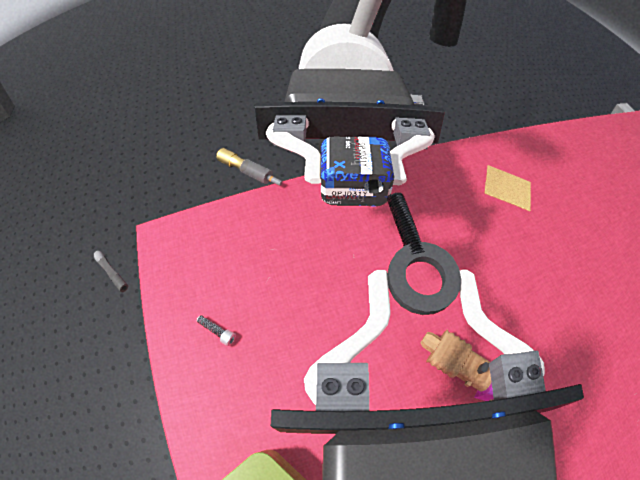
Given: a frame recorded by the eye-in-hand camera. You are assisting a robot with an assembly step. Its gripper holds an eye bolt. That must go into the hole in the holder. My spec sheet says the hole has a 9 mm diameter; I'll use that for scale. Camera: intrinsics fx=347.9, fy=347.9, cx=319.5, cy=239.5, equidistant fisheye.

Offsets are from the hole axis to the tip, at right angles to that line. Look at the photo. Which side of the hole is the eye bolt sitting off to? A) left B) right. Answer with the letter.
B
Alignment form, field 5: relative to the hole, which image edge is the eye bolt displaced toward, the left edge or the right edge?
Right edge
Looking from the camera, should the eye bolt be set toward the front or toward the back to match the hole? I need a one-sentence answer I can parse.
It should be set toward the front.
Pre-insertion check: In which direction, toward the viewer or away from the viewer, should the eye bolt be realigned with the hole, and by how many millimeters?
Toward the viewer, 6.4 mm
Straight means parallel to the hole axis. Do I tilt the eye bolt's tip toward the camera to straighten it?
No.
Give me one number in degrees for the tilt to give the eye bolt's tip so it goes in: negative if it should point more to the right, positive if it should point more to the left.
-11°
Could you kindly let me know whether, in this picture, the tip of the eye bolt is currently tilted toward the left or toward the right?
The tip is tilted toward the left.
